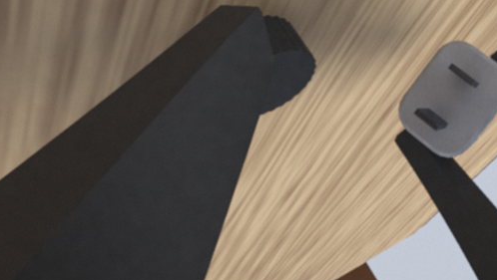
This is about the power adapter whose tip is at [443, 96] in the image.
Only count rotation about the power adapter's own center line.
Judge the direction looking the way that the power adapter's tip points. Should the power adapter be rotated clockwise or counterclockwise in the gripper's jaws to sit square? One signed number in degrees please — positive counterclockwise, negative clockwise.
13

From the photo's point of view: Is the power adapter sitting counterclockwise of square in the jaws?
yes

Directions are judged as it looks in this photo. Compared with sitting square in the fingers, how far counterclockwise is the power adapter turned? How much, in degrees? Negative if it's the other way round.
13

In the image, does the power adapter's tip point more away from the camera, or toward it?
toward
